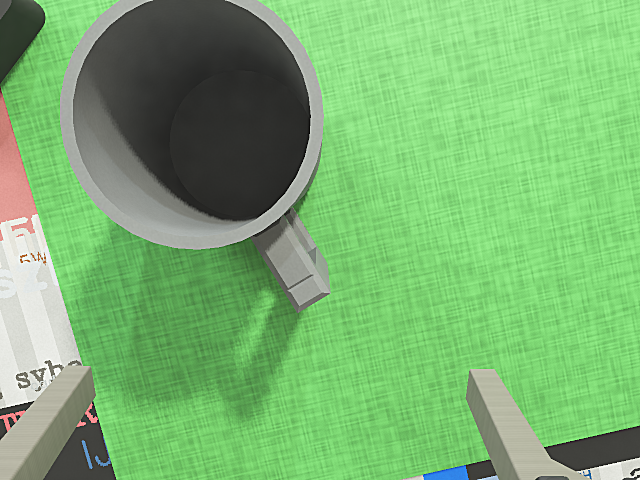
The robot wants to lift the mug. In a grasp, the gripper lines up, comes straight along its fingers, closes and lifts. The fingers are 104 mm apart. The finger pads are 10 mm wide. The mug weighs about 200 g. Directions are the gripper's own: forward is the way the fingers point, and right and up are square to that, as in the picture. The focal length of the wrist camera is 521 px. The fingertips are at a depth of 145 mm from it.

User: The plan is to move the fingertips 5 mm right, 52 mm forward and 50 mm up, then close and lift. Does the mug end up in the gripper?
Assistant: No.
